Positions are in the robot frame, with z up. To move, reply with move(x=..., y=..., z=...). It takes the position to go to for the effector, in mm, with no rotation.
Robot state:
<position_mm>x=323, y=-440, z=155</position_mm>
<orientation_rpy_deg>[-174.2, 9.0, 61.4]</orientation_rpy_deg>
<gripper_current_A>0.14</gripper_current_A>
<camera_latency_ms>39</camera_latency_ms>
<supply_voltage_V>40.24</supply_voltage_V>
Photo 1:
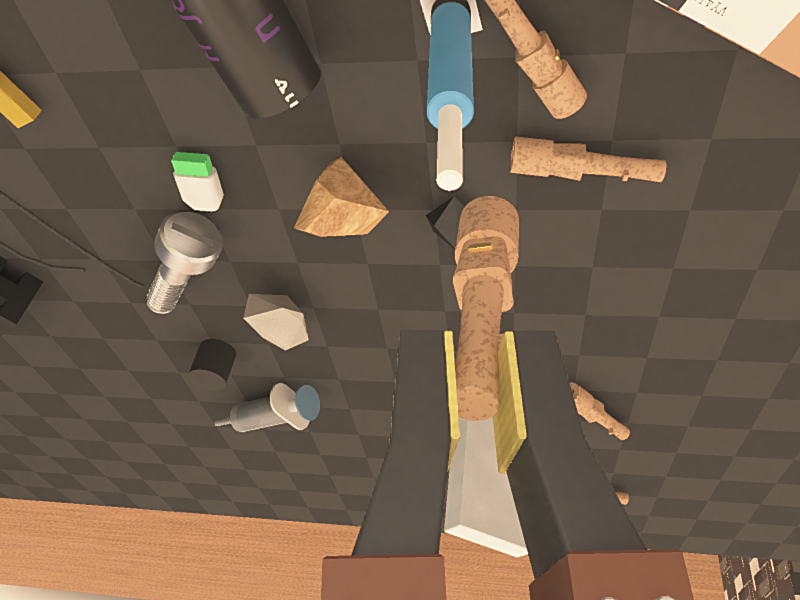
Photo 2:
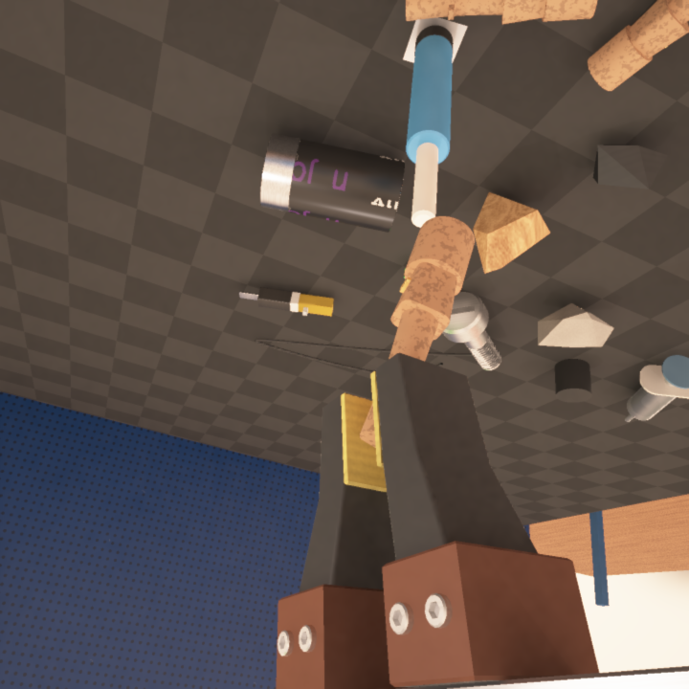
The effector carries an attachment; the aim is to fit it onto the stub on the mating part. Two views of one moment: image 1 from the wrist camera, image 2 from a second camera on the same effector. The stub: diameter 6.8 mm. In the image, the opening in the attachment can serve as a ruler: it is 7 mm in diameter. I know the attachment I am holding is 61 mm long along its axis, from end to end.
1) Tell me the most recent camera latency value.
39 ms
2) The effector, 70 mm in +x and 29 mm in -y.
move(x=393, y=-469, z=155)
